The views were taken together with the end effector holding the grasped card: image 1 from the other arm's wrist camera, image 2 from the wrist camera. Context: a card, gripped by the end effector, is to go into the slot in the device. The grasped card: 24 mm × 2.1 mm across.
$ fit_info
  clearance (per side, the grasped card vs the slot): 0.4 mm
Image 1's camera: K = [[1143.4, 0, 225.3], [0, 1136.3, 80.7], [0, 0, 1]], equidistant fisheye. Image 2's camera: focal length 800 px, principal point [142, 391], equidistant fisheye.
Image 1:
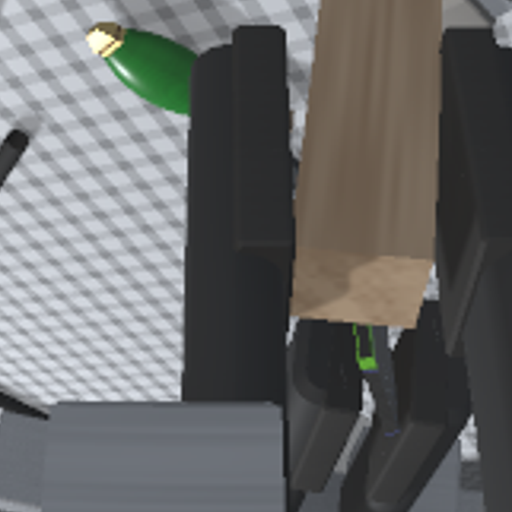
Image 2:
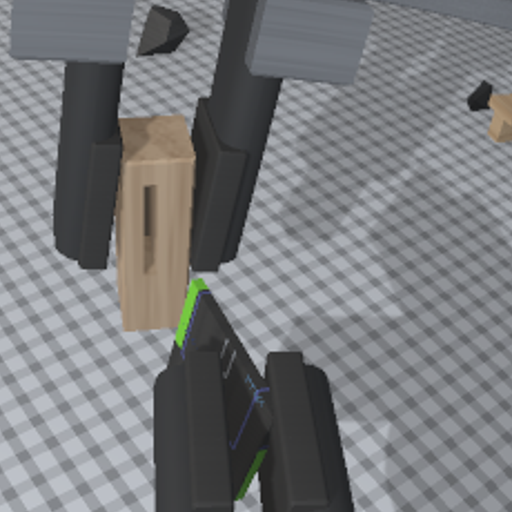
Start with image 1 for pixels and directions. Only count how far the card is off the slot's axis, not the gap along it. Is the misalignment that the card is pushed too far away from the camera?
Yes

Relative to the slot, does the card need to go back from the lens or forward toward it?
Forward toward the lens, 1.6 mm.

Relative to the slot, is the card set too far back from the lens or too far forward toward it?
Too far back from the lens, 1.6 mm.

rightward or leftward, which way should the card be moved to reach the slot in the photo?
leftward

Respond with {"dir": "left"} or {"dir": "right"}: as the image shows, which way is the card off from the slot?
{"dir": "right"}

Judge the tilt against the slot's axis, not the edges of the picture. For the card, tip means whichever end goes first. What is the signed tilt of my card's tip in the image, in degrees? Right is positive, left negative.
-14°
